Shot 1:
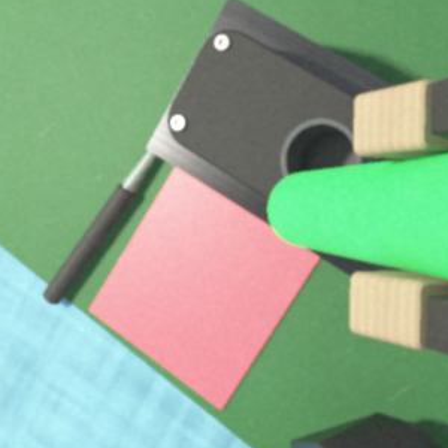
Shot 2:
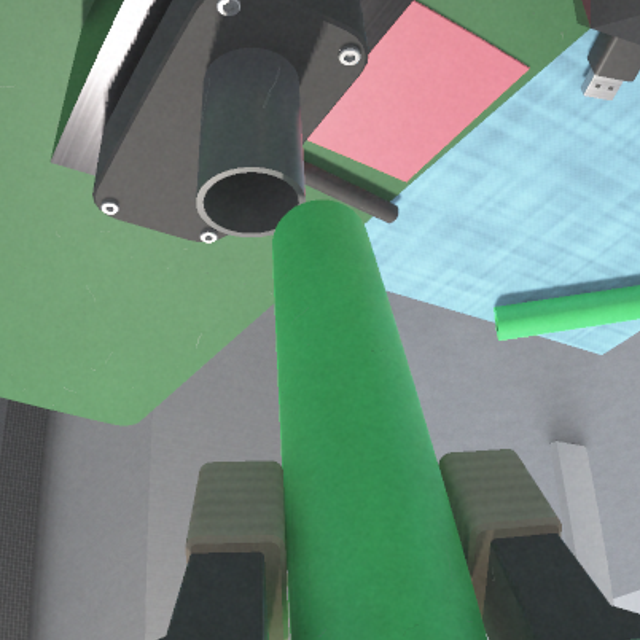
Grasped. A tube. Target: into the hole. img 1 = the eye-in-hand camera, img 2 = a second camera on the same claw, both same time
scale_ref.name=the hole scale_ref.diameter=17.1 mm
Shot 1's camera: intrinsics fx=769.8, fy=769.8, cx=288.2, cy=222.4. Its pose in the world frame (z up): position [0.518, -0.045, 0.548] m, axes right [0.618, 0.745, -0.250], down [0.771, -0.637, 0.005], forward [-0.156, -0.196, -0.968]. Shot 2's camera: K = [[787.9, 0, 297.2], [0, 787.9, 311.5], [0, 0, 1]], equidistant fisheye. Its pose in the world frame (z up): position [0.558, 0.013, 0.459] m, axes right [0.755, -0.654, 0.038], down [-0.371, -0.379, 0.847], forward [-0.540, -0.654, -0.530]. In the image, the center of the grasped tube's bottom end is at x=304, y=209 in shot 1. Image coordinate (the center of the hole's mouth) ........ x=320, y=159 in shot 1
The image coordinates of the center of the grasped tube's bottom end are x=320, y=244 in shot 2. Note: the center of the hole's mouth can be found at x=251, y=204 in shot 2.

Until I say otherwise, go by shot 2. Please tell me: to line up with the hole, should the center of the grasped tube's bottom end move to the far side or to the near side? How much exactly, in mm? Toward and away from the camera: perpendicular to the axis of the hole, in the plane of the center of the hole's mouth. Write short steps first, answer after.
Shot 2: leading end at x=320, y=244, hole at x=251, y=204
Shot 1: leading end at x=304, y=209, hole at x=320, y=159
Let g be the gap along the axis, d the offset away from shot 2's camera, and s the offset to the right in shot 2
s ≈ 12.0 mm
In shot 2 it looks 7.1 mm out along the axis: 0.77 g + 0.64 d - 0.04 s = 7.1
In shot 1 it looks -0.3 mm out along the axis: 0.22 g + 0.92 d - 0.32 s = -0.3
Solving: g = 8.3 mm, d = 1.9 mm
Final answer: Near side, 1.9 mm
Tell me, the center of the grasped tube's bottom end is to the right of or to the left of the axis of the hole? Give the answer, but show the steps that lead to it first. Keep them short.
Leading end at x=320, y=244, hole at x=251, y=204
Gap along the axis ≈ 8.3 mm
Pushed straight in, it lands at x=318, y=208
Its miss has a component of 66.8 px right
Scale that way ≈ 5.57 px/mm
Offset = 66.8 / 5.57 = 12.0 mm
Final answer: Right
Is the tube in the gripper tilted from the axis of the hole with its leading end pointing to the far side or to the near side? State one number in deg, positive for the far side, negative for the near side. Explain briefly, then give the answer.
If it were straight, the tube would be seen about 53° from end-on
It's seen about 25° from end-on
Its back end leans 53 - 25 = 28° to the near side, so its leading end points to the far side
Final answer: +28
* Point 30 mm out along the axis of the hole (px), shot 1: x=288, y=148
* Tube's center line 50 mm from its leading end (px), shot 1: x=384, y=213
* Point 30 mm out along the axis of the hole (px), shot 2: x=252, y=351
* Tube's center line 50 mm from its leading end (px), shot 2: x=350, y=417
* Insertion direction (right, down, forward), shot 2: [-0.04, -0.85, 0.53]
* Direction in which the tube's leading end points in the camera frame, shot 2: [-0.05, -0.49, 0.87]
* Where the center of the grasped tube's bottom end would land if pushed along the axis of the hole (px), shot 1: x=312, y=210
